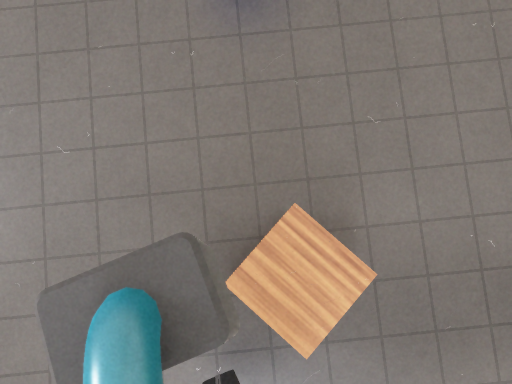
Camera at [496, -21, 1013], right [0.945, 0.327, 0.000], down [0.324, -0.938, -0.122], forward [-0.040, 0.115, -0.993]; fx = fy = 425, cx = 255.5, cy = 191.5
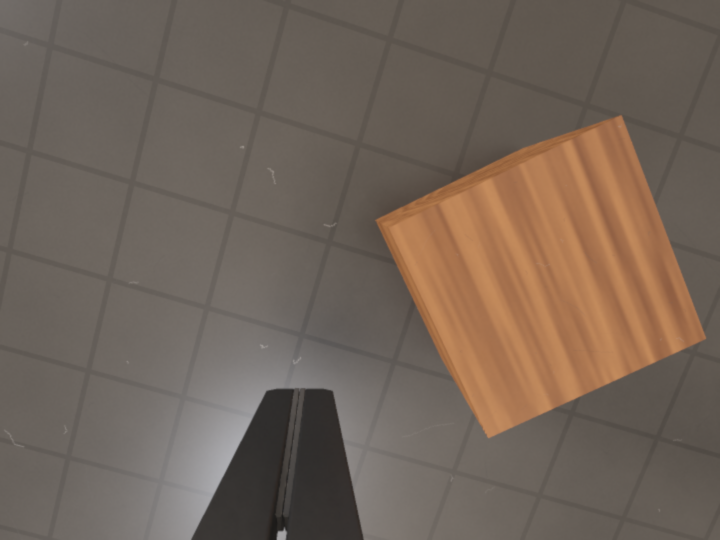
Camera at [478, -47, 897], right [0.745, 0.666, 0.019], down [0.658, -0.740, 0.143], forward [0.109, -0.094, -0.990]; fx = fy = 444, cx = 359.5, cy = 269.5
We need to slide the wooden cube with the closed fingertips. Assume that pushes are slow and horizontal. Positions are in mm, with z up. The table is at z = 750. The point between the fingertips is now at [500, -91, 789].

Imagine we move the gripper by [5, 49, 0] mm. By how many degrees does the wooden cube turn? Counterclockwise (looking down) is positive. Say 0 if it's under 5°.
-9

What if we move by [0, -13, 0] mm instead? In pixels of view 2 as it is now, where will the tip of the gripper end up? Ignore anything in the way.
[266, 431]

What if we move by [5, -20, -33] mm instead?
[283, 405]

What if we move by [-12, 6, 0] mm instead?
[279, 349]

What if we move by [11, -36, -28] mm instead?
[263, 459]

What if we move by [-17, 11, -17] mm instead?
[286, 304]

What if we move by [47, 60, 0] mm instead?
[594, 341]
